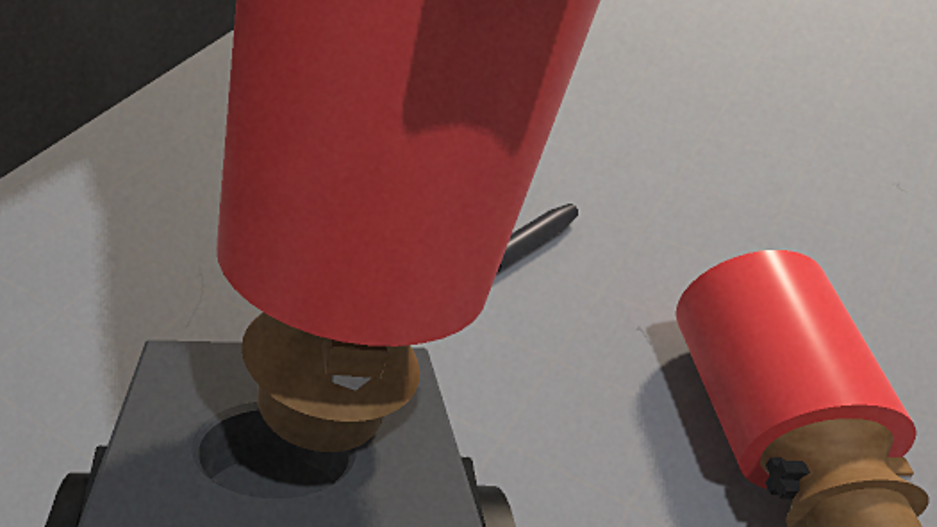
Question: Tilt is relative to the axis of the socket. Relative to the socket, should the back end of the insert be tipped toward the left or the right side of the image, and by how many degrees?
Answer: Toward the left side, 7 degrees

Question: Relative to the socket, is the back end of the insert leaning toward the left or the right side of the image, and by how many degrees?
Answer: Toward the right side, 7 degrees

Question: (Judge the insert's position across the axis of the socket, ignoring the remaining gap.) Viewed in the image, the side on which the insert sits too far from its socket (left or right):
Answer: Right

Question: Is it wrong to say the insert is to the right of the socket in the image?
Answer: No

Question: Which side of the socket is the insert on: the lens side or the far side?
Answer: the far side

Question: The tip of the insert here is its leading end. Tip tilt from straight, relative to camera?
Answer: 9° away from the camera.

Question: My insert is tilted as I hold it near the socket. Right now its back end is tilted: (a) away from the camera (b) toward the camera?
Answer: b
